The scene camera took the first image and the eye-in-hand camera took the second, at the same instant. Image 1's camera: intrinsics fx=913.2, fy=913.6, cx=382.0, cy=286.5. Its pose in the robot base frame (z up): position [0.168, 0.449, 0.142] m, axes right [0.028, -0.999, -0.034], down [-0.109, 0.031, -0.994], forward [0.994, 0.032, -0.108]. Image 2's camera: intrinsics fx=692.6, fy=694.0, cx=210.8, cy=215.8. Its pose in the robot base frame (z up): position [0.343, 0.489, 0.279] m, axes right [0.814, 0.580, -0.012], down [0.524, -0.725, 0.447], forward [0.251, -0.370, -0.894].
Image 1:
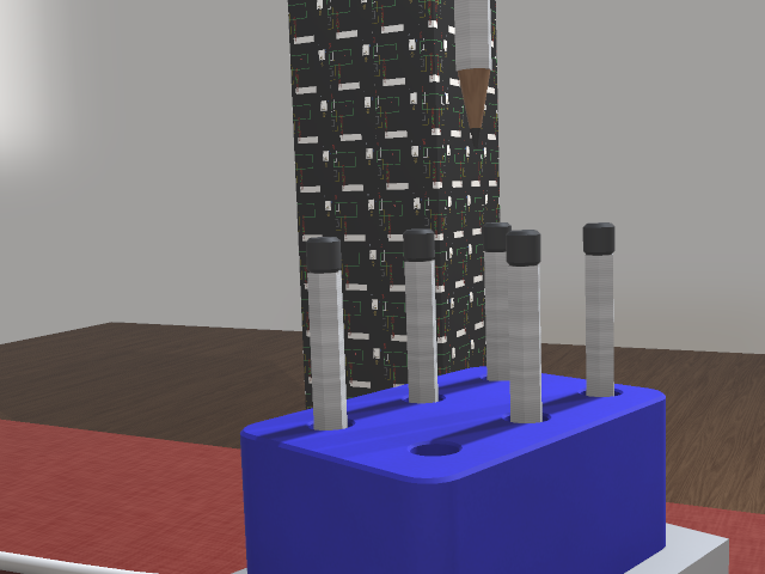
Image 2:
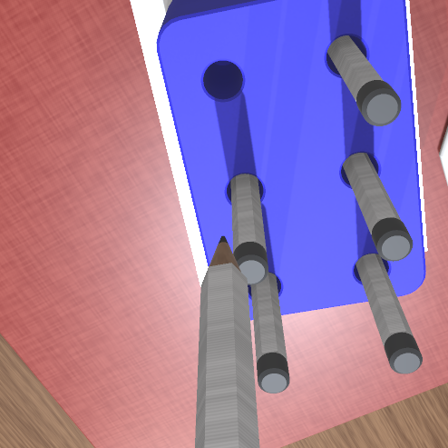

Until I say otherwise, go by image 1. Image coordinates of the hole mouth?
(434, 448)
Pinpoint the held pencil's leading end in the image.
(475, 147)
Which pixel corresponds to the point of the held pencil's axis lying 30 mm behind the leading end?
(472, 15)
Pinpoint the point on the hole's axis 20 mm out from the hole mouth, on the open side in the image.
(432, 363)
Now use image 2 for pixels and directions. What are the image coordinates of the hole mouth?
(223, 80)
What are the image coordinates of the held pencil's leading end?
(223, 237)
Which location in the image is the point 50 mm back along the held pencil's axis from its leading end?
(226, 399)
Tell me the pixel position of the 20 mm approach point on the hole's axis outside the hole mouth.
(223, 101)
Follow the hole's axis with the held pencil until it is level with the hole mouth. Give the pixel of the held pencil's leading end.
(222, 127)
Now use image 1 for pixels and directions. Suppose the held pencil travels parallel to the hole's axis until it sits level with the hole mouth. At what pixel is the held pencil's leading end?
(482, 437)
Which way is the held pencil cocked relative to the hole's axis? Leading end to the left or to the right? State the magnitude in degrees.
Right, 0.1°
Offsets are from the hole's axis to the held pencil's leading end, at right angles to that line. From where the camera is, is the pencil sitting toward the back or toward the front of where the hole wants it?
back
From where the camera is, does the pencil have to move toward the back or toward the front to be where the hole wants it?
front
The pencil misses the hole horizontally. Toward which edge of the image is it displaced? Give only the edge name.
right
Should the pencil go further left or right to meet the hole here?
left
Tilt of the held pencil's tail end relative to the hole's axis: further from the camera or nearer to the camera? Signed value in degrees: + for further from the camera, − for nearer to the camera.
0.3
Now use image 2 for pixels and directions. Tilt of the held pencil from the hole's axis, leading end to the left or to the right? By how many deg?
Left, 0.3°
